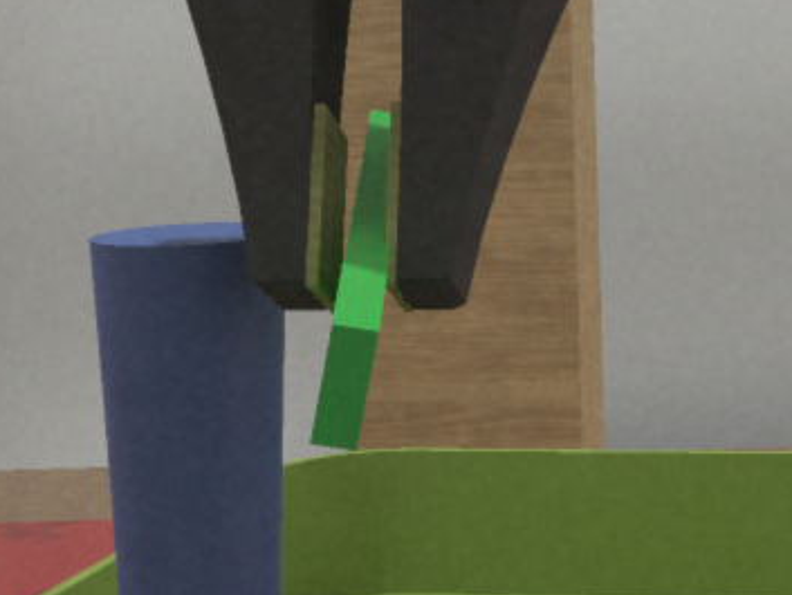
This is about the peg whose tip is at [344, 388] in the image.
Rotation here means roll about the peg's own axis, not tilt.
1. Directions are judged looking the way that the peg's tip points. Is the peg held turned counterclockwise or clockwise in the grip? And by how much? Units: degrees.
counterclockwise, 12.6 degrees
